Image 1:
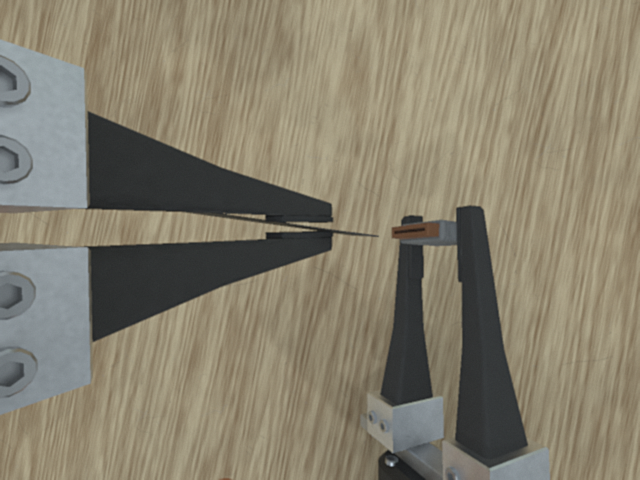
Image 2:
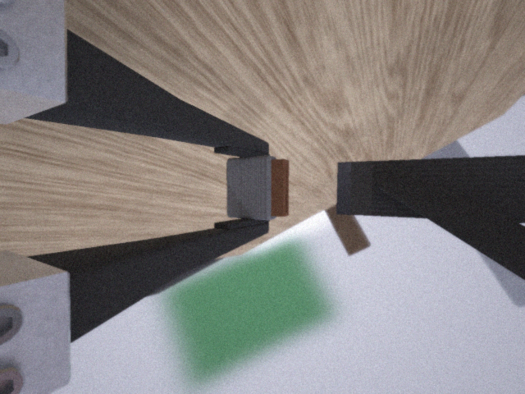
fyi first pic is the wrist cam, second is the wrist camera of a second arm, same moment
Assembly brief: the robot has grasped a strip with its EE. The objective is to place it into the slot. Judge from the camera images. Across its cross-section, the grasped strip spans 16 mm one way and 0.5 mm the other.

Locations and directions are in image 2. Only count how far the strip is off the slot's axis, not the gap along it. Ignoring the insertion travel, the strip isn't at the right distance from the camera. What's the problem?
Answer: It's too close to the camera.
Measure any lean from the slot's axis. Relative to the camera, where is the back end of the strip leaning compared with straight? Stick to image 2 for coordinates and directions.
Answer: Away from the camera
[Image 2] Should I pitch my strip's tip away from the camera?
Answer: Yes.
